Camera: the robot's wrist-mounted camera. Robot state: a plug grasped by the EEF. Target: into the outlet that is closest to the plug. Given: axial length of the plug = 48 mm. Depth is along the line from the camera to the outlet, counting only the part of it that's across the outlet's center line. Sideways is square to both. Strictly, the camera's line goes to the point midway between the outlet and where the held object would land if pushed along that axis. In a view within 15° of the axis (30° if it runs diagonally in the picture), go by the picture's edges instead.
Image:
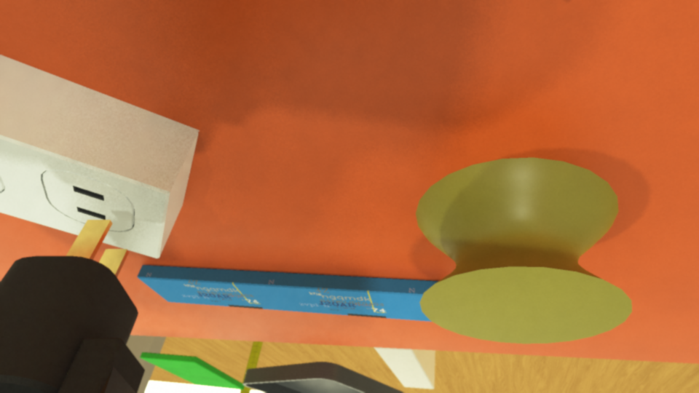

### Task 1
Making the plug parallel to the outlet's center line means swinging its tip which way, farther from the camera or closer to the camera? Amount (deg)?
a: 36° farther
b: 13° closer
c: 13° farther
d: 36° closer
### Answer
b

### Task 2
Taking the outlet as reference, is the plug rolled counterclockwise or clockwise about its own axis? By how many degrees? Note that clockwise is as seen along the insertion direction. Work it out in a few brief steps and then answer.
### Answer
Across its tip, its midline runs from (98, 235) to (120, 235)
Matched to the outlet, that would run from (97, 232) to (121, 238)
So it's rolled about 25° counterclockwise
So: 25° counterclockwise
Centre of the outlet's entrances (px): (90, 203)
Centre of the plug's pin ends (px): (109, 235)
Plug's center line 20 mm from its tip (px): (77, 296)
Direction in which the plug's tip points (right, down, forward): [0.00, -0.69, 0.72]
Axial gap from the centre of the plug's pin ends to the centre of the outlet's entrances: 8.4 mm
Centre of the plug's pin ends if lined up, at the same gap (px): (75, 228)
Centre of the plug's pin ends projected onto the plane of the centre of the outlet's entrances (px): (122, 211)
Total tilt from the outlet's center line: 13°
